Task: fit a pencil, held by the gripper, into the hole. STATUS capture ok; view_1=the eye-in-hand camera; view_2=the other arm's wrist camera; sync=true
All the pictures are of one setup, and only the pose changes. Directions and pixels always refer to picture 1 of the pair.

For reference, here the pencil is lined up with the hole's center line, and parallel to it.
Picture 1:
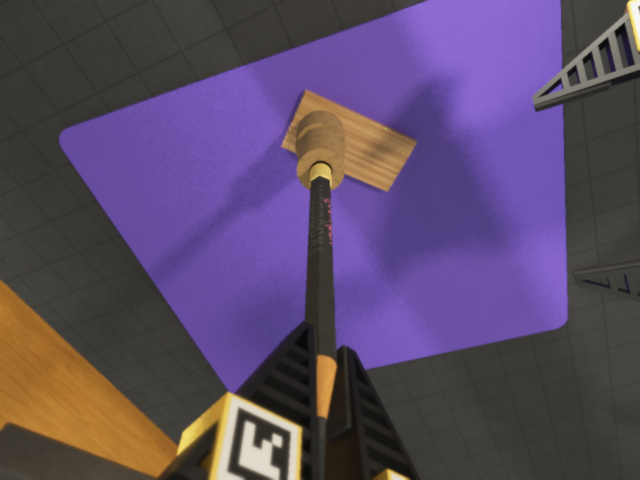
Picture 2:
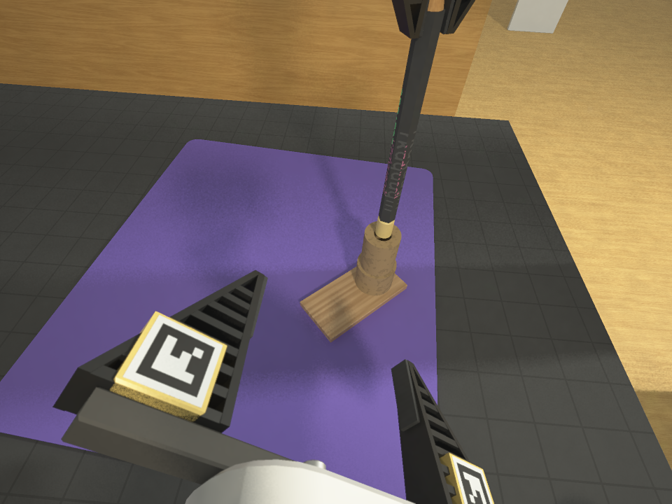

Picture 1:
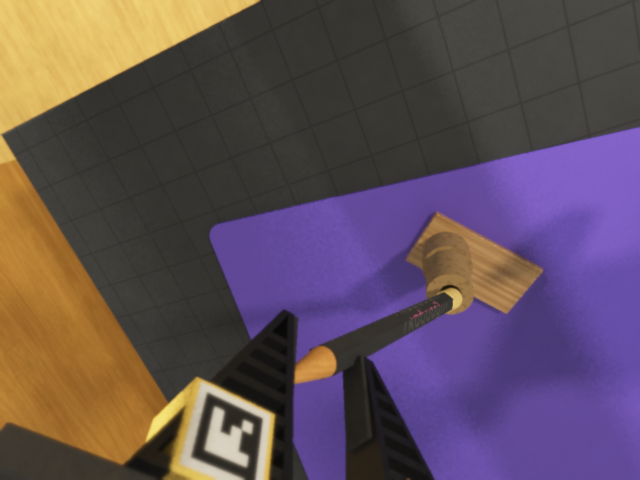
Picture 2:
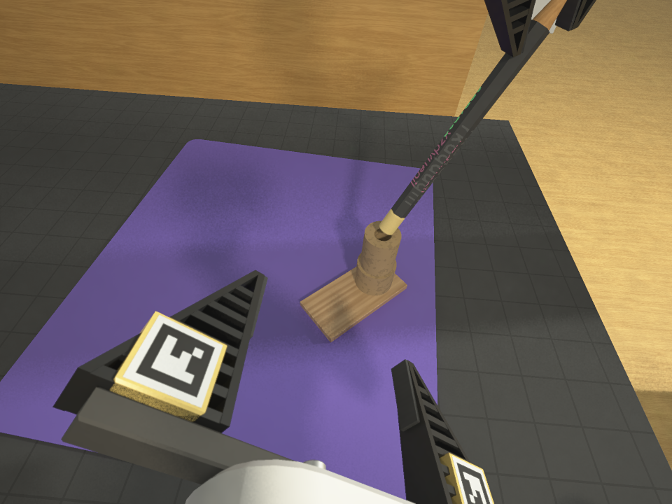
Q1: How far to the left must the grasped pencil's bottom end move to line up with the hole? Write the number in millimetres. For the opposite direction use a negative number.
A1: 1.2
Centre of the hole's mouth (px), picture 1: [449, 294]
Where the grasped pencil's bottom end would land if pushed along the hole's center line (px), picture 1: [452, 293]
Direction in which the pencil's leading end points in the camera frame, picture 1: [0.54, -0.05, 0.84]
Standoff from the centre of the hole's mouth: 4.9 mm

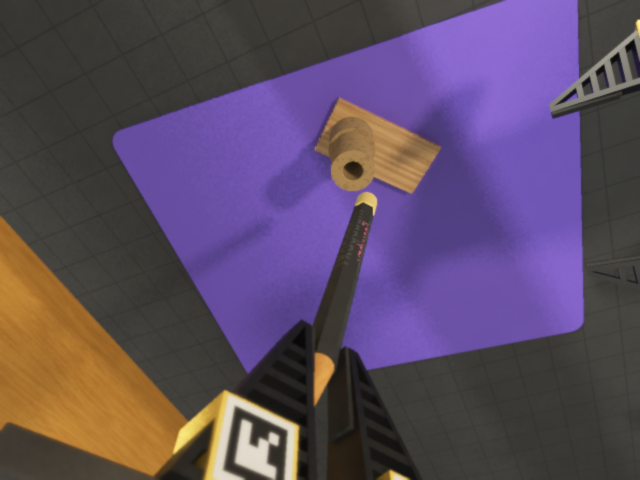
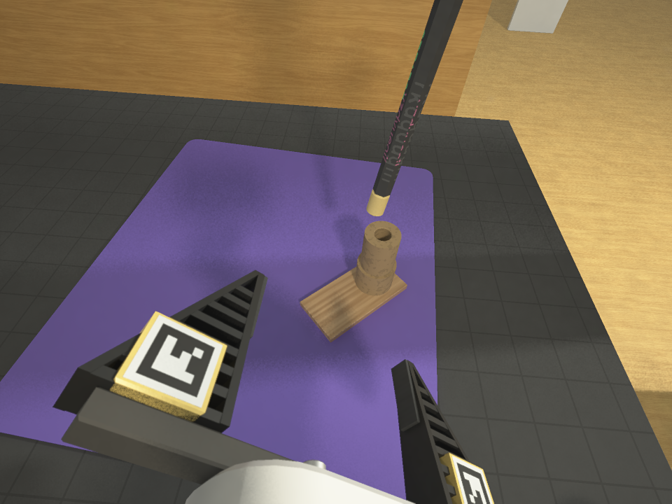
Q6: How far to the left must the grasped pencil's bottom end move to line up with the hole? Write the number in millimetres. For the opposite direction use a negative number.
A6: 6.1
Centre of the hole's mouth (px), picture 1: [352, 171]
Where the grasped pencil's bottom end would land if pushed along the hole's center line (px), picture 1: [365, 181]
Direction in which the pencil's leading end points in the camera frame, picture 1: [0.20, -0.45, 0.87]
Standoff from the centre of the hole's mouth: 21.9 mm

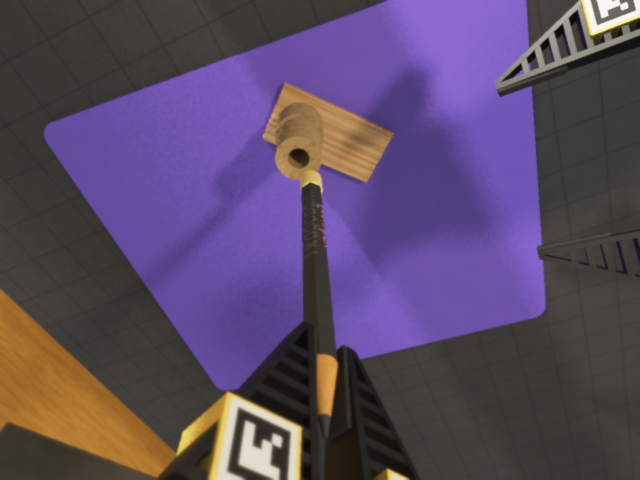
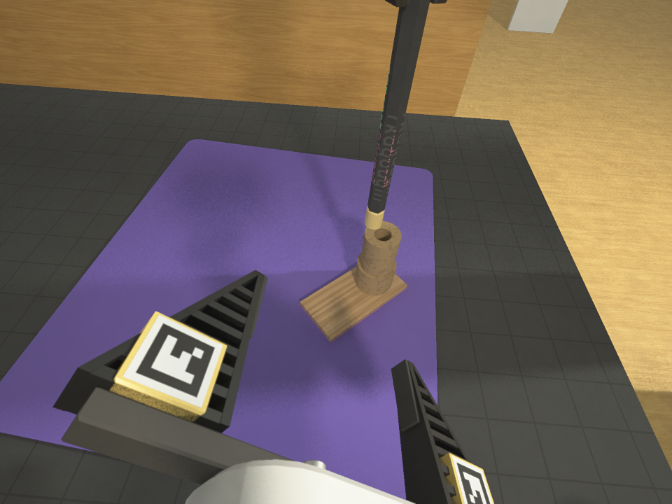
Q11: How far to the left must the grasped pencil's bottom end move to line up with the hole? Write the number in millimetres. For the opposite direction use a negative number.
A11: 6.3
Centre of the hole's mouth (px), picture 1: [298, 159]
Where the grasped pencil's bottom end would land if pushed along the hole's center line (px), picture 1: [310, 169]
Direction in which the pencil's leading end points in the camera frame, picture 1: [-0.04, -0.54, 0.84]
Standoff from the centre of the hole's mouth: 11.3 mm
